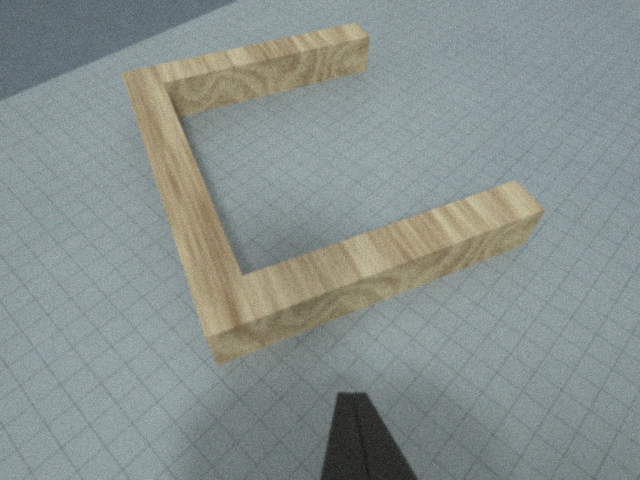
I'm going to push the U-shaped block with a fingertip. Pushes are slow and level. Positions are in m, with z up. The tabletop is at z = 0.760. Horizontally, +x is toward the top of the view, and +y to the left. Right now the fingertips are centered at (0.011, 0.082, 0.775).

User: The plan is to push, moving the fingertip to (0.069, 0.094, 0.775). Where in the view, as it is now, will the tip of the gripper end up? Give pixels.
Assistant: (309, 248)

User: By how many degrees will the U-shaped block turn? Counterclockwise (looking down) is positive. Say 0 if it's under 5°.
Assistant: 0
